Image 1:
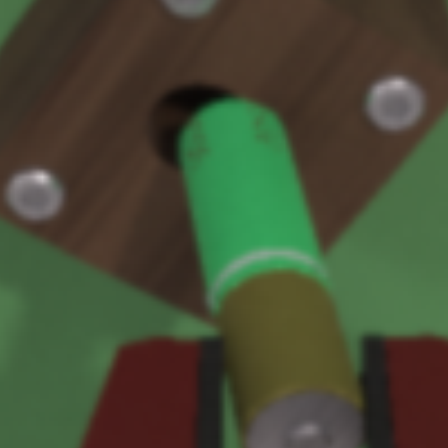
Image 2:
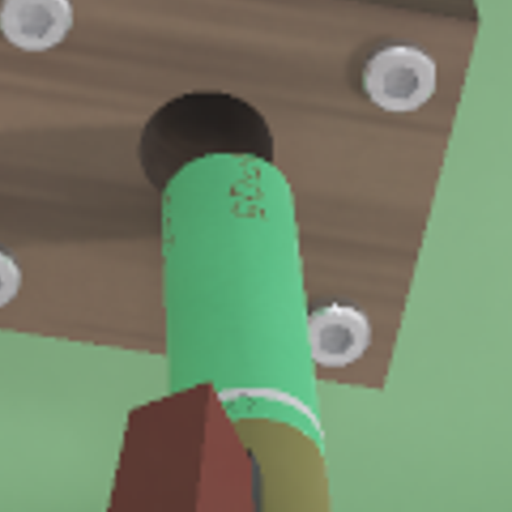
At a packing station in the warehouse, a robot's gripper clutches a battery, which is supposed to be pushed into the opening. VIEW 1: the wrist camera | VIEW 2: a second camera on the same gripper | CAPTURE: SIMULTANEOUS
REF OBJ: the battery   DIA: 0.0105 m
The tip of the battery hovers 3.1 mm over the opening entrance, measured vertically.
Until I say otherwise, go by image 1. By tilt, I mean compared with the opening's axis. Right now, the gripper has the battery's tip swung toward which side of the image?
Left

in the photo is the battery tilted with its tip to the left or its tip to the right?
left

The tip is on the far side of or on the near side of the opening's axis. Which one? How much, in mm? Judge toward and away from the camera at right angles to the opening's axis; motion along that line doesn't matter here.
near side, 0.4 mm

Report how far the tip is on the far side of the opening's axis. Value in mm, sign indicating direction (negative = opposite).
-0.4
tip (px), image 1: (232, 142)
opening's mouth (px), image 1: (200, 129)
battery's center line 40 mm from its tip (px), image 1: (297, 403)
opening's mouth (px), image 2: (206, 150)
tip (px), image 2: (226, 202)
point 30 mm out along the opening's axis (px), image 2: (208, 392)
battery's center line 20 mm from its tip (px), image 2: (242, 387)
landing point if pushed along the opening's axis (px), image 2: (226, 180)
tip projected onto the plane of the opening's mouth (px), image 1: (231, 125)
